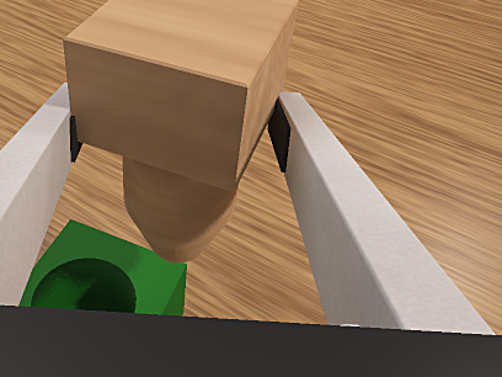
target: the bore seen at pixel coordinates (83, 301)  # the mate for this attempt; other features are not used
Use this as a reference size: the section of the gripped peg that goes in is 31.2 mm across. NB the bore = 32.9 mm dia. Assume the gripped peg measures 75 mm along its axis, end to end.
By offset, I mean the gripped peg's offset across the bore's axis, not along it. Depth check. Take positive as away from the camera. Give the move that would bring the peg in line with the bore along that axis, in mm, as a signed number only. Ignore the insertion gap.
-4.9
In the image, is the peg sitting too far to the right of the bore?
Yes
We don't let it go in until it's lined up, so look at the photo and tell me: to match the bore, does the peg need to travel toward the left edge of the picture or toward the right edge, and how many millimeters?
Toward the left edge, 29.2 mm
